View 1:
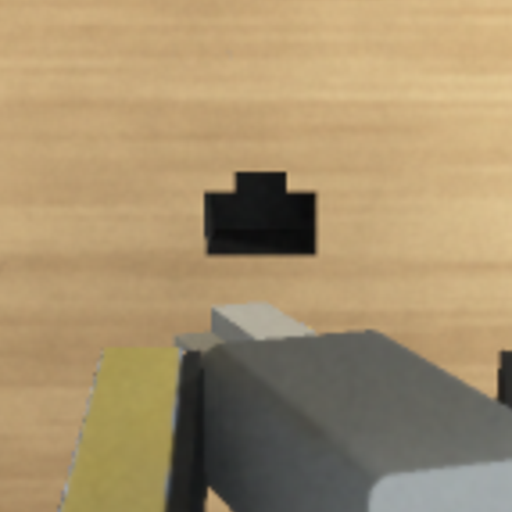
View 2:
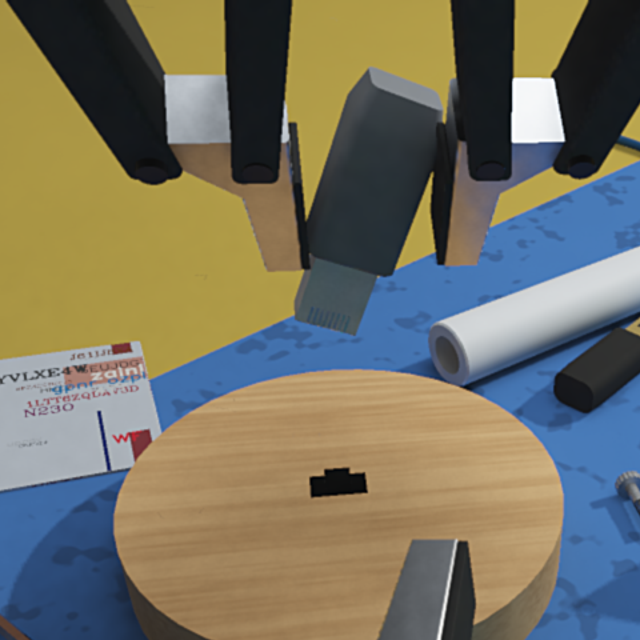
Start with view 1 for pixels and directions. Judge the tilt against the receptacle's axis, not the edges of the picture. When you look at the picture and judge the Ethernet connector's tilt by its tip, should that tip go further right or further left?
The tip should go further right.
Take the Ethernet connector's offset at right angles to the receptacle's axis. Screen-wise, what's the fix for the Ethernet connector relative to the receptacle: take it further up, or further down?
Take it further up on the screen.
